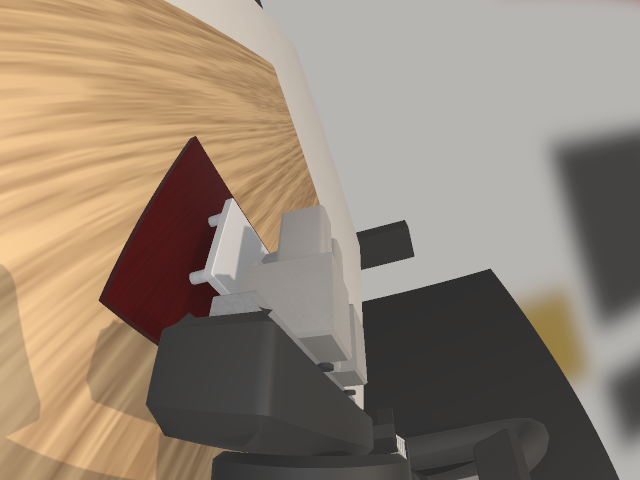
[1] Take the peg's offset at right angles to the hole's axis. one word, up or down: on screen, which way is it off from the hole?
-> up
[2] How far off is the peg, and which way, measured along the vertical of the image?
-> 2.2 mm toward the top
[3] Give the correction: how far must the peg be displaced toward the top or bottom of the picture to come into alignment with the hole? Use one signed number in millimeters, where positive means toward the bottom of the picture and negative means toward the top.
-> +2.2 mm
